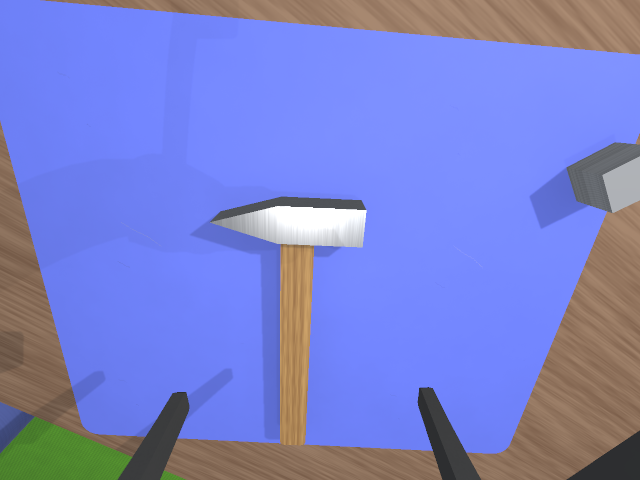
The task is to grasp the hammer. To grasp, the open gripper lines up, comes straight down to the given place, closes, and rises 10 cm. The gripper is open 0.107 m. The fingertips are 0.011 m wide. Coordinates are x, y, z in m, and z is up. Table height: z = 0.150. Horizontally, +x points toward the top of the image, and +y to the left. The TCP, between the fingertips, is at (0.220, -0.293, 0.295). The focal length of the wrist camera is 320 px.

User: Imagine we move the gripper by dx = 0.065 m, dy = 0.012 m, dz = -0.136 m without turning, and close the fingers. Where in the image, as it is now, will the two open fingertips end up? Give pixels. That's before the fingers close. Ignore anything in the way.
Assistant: (226, 194) and (362, 191)

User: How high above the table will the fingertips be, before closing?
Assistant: 0.009 m

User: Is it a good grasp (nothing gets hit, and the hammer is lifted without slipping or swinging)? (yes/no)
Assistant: no

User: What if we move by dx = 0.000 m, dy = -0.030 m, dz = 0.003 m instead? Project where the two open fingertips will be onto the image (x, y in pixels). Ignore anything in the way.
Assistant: (251, 405) and (486, 400)

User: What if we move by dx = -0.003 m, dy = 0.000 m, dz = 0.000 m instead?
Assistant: (189, 404) and (417, 400)

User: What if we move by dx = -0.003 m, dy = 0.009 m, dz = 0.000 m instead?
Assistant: (169, 404) and (398, 400)

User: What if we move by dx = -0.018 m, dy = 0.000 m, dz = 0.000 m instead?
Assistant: (193, 427) and (414, 422)
